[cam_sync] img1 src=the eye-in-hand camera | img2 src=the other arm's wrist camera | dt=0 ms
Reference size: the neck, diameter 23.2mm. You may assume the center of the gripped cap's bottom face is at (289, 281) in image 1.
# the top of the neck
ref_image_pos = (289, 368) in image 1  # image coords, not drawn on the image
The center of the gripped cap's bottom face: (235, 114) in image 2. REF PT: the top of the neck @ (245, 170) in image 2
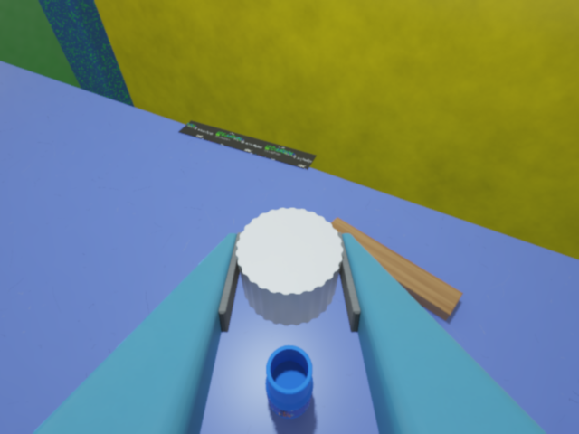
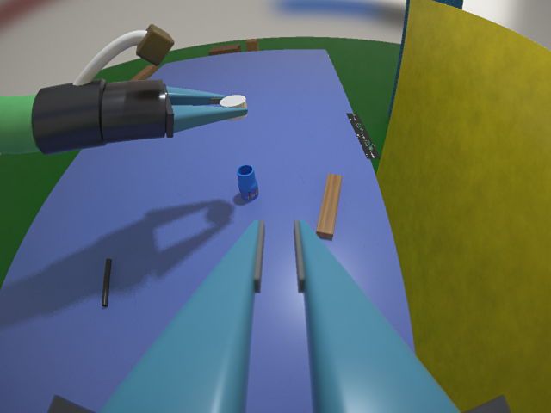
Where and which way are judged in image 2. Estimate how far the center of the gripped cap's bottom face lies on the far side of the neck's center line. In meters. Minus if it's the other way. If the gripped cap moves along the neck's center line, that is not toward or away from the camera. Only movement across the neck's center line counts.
0.000
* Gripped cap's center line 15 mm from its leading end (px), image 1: (289, 253)
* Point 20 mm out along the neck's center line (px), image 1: (289, 353)
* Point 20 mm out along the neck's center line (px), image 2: (242, 158)
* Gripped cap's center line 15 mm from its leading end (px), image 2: (233, 103)
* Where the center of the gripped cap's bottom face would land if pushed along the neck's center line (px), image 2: (245, 170)
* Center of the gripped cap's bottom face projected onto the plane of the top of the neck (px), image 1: (289, 368)
